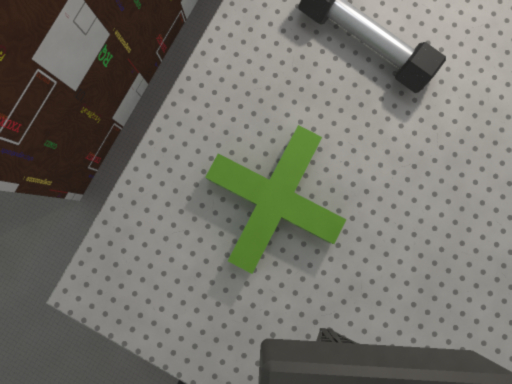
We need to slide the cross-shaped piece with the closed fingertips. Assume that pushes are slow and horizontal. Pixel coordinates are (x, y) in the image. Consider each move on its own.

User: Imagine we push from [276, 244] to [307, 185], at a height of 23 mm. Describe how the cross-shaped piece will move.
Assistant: It slides, and turns counterclockwise by about 30° (seen from above).

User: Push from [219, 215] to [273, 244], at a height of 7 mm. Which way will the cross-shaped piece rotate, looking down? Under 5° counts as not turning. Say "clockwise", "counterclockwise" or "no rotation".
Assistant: counterclockwise

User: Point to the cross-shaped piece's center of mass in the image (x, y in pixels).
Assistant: [274, 199]
